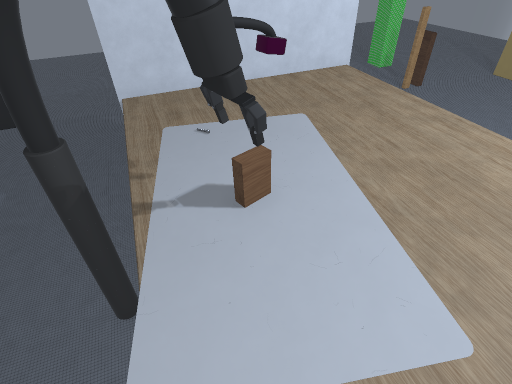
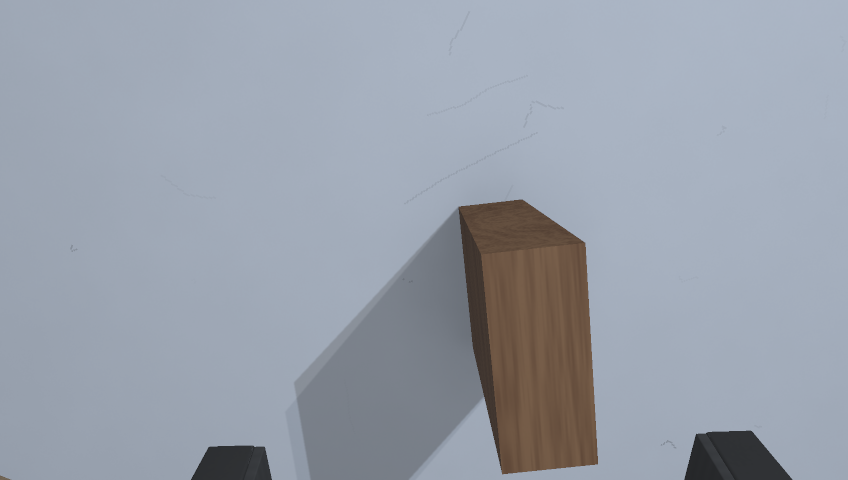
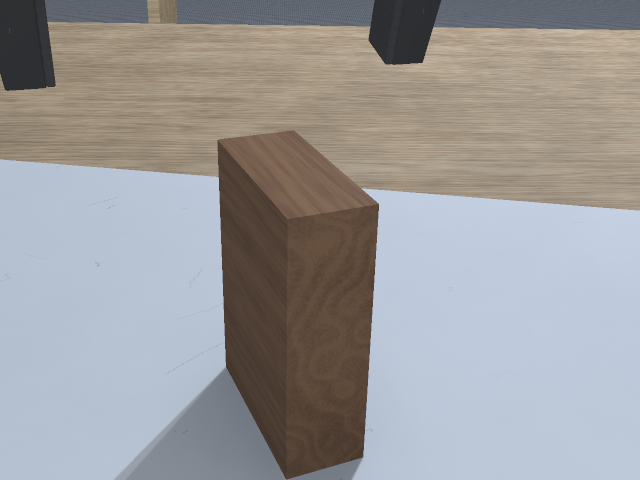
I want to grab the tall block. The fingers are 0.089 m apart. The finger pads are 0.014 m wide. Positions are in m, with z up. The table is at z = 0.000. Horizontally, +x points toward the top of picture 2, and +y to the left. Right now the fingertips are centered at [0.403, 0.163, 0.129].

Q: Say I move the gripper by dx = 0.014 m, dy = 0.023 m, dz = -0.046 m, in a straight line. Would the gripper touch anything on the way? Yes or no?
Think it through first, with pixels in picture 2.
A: Path of the gripper's tip: [479, 463] to [383, 325]
Height above the table: 0.129 m to 0.083 m
After 0.040 m, a finger hits the tall block at [592, 367].
Answer: Yes
